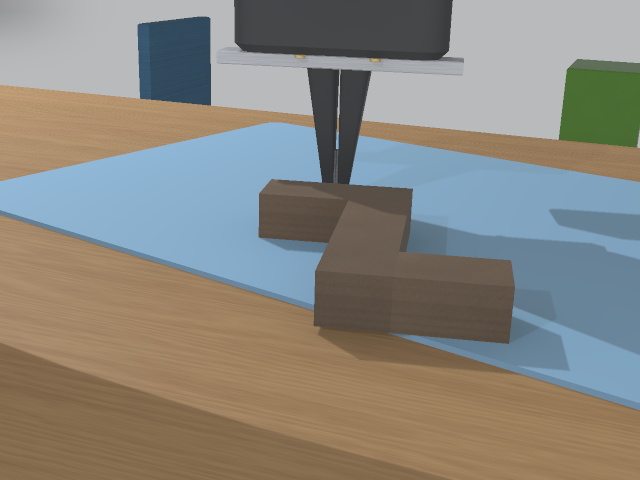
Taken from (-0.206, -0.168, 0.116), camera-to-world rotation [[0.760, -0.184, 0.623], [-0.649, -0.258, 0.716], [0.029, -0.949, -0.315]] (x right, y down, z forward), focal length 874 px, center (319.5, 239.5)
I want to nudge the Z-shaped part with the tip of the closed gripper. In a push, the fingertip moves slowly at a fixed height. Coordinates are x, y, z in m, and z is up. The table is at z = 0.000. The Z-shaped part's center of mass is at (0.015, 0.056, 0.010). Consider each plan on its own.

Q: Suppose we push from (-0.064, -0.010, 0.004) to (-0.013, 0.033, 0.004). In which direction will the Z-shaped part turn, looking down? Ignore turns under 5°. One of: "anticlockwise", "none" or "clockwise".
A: none

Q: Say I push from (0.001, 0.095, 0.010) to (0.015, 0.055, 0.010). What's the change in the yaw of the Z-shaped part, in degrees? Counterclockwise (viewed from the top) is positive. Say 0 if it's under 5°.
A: 0

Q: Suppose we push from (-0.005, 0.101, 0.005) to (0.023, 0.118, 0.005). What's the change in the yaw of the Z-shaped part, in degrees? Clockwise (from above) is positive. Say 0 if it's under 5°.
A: 12

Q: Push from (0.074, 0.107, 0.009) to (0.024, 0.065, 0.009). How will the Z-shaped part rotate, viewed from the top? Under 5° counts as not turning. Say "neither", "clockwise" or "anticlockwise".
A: neither

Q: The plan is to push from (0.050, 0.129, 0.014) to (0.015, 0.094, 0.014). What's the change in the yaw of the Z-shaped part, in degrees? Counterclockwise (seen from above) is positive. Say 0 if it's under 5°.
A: 9

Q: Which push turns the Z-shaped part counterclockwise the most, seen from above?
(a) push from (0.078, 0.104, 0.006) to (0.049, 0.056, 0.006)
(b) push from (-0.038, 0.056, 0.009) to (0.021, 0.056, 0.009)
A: (b)

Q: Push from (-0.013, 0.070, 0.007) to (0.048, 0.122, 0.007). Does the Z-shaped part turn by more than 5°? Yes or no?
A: Yes

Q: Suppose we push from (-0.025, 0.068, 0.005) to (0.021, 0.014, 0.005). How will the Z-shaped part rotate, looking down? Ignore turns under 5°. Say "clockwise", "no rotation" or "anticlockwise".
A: anticlockwise

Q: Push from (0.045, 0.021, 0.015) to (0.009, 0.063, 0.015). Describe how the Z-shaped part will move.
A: It slides along with almost no turn.
